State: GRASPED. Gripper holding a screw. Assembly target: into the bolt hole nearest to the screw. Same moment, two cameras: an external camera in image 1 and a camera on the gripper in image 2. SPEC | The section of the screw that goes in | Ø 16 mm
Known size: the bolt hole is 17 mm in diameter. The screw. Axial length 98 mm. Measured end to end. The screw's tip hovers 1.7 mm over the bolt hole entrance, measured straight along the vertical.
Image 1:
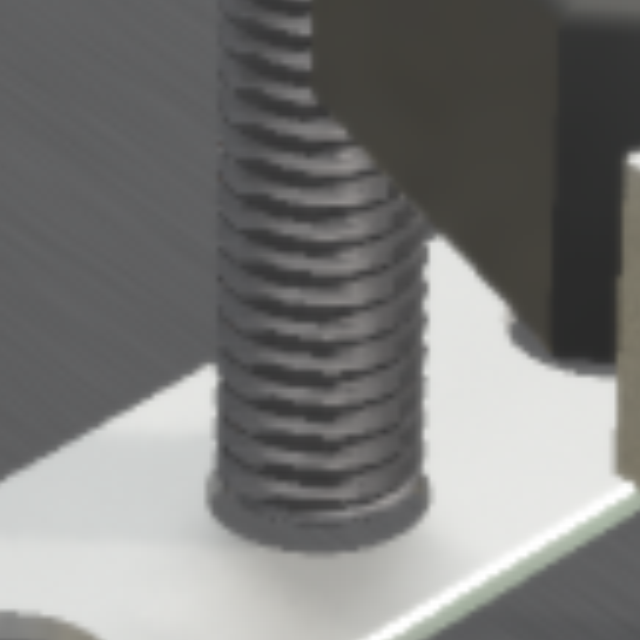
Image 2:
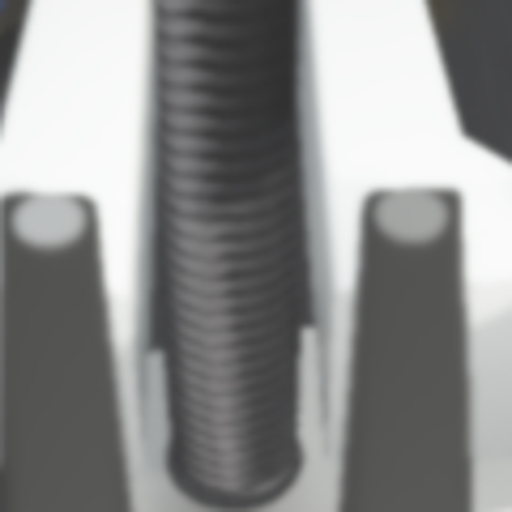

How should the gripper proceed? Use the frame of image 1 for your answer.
It's lined up and straight, so guide it straight in.
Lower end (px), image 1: (318, 473)
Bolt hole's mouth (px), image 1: (317, 492)
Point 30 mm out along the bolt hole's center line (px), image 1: (322, 144)
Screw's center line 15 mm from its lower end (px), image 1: (321, 301)
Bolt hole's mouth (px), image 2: (234, 455)
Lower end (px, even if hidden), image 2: (234, 448)
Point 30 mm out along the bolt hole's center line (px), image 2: (231, 304)
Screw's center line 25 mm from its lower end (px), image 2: (231, 323)
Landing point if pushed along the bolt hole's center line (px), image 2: (234, 456)
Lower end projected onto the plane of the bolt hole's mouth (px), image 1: (318, 493)

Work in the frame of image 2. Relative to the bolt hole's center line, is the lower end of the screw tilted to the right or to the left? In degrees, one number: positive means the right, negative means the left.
0
